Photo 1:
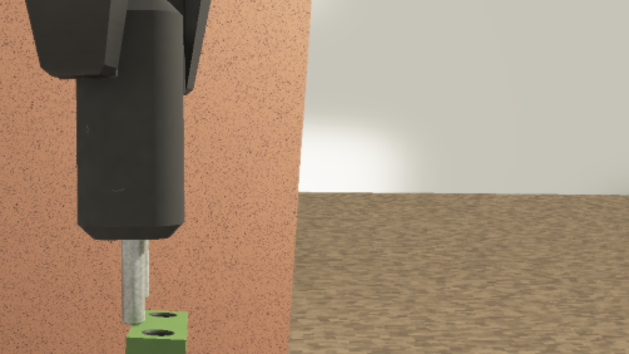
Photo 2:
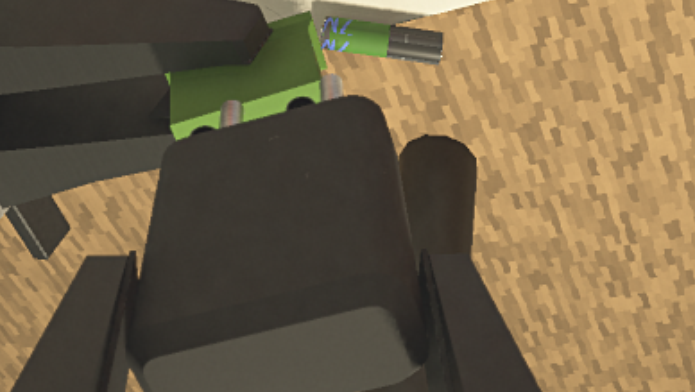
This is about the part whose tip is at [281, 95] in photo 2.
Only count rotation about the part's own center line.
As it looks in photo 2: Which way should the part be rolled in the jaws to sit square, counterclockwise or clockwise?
clockwise
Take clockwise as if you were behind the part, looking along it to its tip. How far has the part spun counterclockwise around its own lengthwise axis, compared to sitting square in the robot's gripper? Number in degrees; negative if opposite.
18
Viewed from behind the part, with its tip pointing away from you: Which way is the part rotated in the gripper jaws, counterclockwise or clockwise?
counterclockwise
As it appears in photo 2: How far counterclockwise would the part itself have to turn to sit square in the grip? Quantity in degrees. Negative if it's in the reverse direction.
-18
